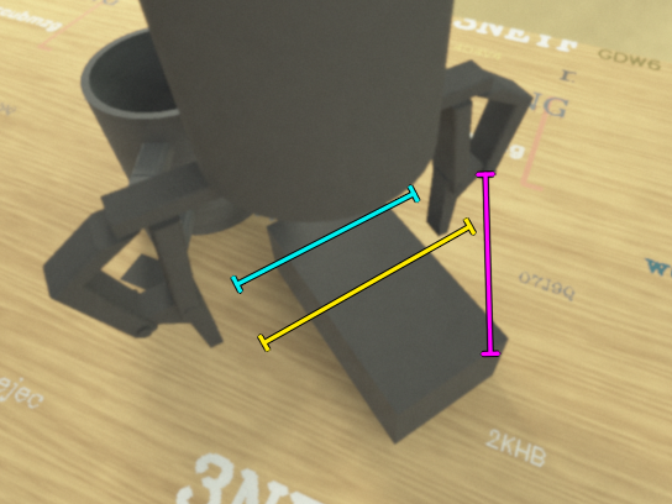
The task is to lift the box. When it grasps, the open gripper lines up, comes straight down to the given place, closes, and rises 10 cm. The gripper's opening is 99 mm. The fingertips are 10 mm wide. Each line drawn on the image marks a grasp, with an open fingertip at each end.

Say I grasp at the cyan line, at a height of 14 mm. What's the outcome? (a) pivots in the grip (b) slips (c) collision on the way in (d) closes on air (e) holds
e
